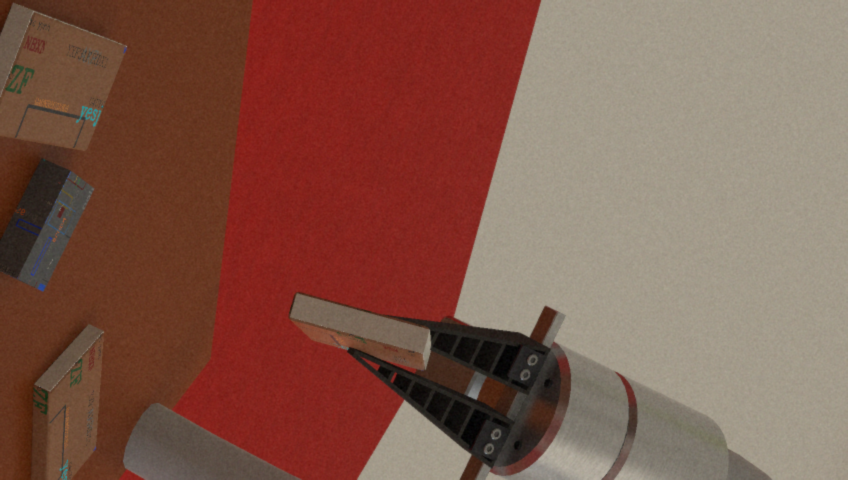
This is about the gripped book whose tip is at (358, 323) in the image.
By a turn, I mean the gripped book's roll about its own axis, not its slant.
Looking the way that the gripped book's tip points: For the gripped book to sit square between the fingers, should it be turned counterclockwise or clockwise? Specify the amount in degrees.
counterclockwise, 11 deg
